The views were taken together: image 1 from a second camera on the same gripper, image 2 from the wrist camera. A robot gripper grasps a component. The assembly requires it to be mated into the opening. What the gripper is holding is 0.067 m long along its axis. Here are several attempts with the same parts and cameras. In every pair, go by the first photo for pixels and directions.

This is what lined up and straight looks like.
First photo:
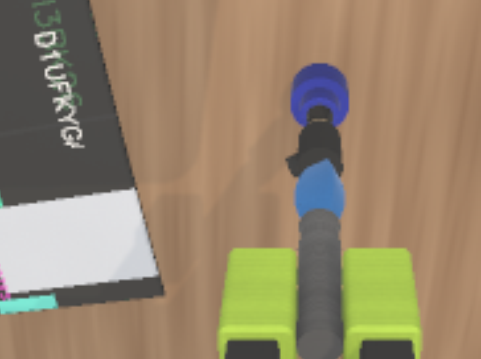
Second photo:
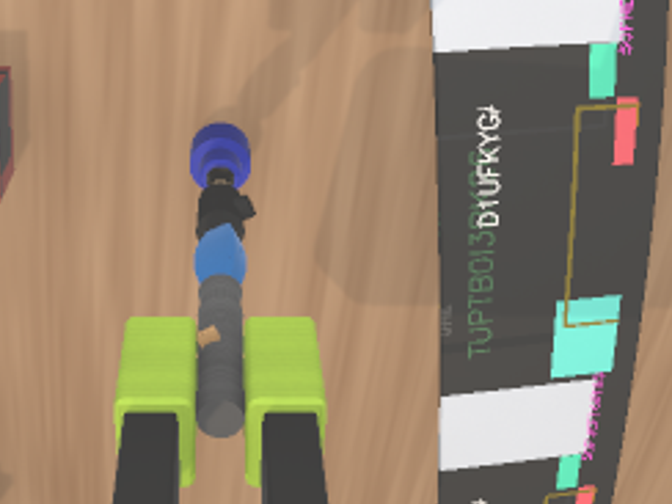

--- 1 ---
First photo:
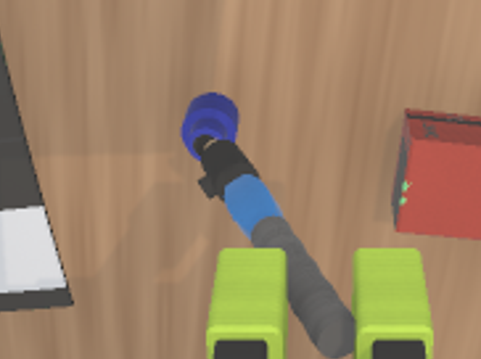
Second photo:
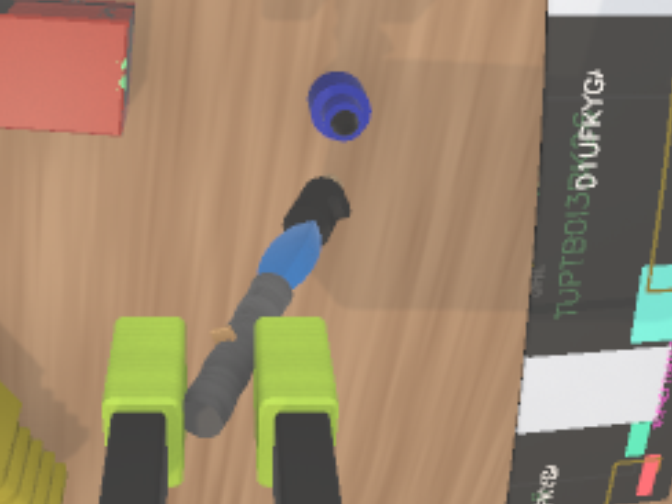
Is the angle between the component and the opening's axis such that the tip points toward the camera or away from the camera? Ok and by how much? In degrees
Away, 8.7 deg

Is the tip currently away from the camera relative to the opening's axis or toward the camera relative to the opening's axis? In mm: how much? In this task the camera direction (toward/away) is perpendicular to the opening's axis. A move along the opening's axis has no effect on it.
Toward, 7.2 mm

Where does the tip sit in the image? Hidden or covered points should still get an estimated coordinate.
(215, 149)

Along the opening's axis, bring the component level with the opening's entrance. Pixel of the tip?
(221, 117)

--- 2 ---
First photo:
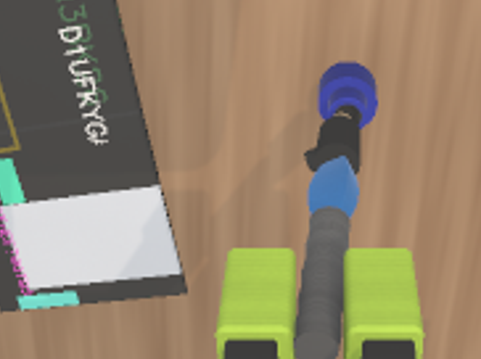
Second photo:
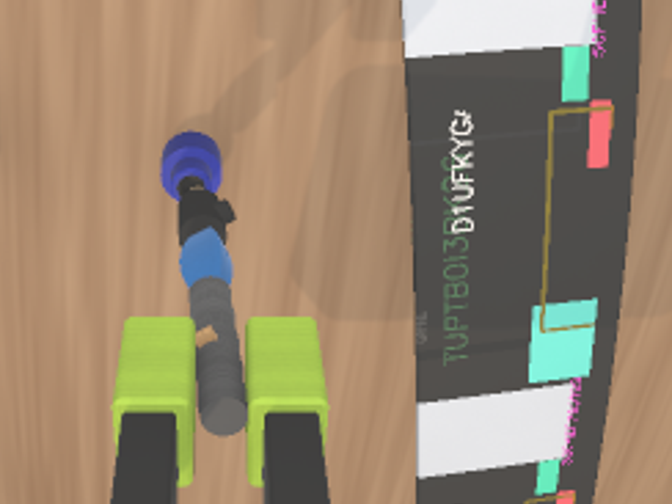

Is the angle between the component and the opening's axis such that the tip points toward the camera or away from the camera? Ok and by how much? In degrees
Toward, 0.9 deg

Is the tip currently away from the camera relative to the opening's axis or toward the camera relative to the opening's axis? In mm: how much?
Toward, 0.3 mm

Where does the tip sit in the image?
(341, 122)

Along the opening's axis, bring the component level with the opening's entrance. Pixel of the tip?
(341, 115)
